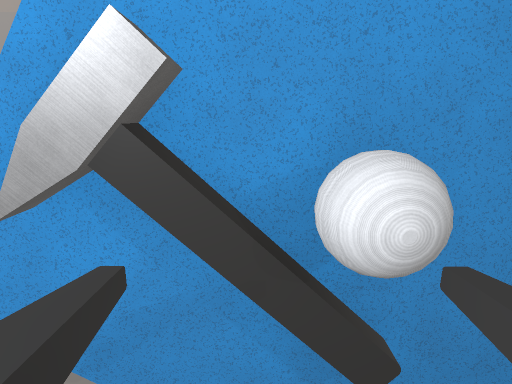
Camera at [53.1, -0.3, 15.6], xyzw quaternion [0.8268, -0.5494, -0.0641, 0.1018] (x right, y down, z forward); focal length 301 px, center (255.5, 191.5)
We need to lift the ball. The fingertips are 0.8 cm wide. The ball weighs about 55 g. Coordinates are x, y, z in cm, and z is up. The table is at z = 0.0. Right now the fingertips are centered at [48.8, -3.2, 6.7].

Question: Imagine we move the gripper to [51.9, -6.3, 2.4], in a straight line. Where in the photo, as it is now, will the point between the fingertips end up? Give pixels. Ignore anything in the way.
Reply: [365, 195]

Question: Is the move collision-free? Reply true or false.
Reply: true
